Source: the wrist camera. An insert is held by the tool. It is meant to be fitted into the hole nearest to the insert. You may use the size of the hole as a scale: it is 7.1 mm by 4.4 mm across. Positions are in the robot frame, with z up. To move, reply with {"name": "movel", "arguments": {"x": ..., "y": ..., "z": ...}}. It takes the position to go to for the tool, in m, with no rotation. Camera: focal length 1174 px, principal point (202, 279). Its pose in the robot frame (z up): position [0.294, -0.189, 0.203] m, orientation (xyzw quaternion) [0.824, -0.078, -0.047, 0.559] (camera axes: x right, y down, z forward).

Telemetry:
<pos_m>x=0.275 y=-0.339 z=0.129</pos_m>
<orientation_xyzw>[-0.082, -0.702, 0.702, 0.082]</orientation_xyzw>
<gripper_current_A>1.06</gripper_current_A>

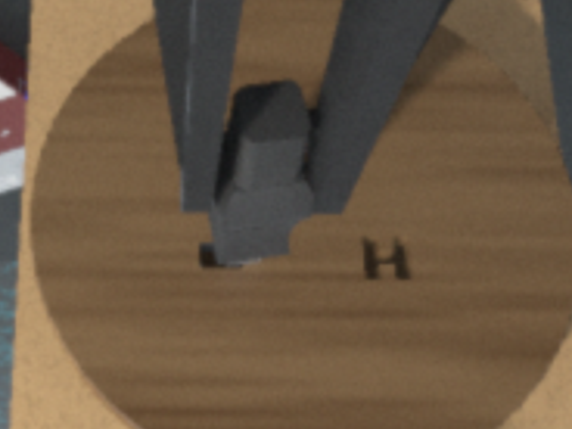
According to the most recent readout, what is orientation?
[-0.082, -0.702, 0.702, 0.082]

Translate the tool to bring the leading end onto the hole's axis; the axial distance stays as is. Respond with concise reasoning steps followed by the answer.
Now at x=0.275 y=-0.339 z=0.129
Move by x=-0.003 y=0.001 z=0.000
x: 0.275 - 0.003 = 0.272
y: -0.339 + 0.001 = -0.338
z: 0.129 + 0.000 = 0.129
Answer: {"name": "movel", "arguments": {"x": 0.272, "y": -0.338, "z": 0.129}}
